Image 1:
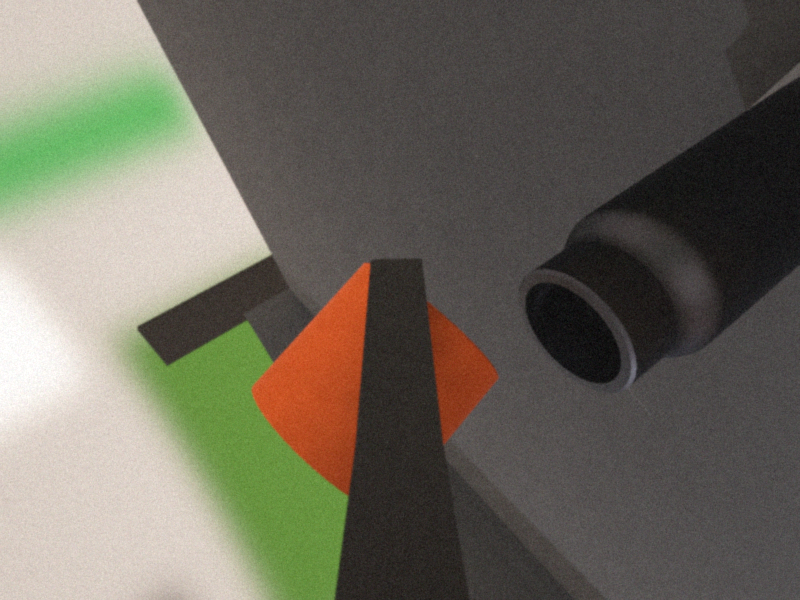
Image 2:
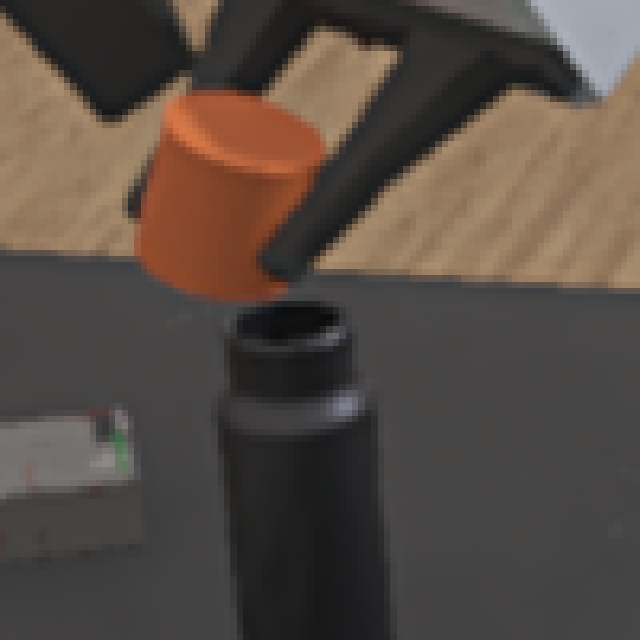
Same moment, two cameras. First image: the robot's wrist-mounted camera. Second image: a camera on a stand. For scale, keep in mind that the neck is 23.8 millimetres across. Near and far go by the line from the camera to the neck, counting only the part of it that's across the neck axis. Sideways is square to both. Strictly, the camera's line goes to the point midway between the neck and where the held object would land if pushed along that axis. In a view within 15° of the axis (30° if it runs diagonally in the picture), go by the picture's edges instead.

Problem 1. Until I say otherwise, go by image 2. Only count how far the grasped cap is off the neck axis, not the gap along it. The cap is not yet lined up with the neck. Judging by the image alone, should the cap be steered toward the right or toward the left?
Toward the right
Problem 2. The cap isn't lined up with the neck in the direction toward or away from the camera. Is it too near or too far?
Too near
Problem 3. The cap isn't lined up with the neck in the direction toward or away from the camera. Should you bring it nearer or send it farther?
Farther
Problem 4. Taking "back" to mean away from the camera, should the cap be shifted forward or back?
back
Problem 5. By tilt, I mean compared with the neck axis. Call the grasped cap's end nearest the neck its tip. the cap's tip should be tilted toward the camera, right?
yes
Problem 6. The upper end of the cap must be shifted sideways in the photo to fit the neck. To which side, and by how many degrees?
Left, 18°
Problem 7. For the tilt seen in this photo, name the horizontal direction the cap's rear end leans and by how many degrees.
Right, 18°
